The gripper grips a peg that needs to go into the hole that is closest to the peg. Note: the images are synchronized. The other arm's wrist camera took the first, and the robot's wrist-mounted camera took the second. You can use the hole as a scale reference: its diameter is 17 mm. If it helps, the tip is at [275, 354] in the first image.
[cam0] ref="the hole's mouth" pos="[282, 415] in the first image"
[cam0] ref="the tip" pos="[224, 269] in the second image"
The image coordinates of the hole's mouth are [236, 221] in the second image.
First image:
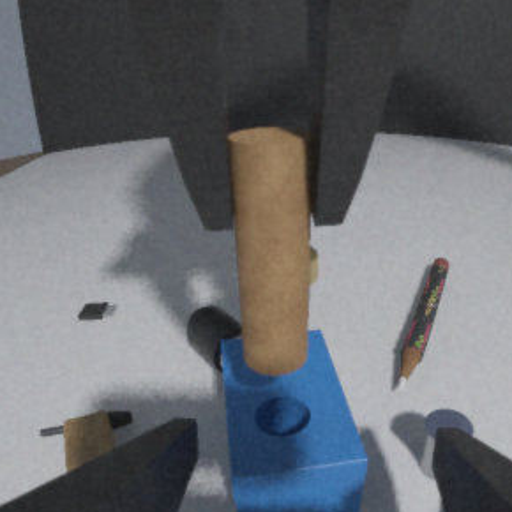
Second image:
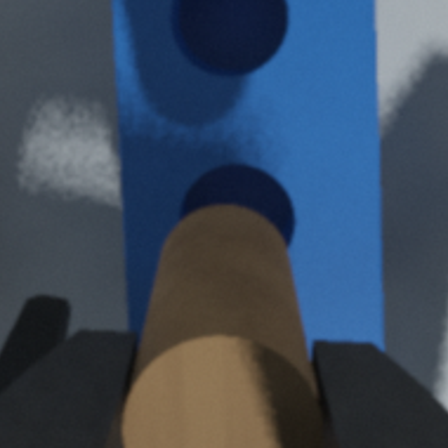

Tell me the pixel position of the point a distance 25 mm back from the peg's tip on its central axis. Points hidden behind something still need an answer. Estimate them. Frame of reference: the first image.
[273, 270]
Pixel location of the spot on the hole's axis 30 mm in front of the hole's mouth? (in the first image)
[278, 332]
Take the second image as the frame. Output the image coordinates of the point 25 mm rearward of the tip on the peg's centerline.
[223, 324]
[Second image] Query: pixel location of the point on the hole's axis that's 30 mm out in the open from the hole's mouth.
[232, 263]
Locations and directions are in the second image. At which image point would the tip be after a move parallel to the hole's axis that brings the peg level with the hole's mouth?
[229, 234]
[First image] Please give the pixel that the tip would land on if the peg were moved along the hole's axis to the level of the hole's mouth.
[279, 420]
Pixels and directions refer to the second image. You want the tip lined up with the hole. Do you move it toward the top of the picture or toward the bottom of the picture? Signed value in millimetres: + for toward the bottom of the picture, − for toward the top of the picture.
-2
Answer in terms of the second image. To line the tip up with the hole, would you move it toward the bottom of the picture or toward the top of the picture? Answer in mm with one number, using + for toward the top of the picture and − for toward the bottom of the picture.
2
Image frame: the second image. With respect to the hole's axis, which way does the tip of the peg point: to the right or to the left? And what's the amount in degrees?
1° left
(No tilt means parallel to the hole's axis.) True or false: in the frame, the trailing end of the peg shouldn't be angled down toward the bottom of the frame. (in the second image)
True
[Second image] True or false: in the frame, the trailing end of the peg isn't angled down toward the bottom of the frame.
False
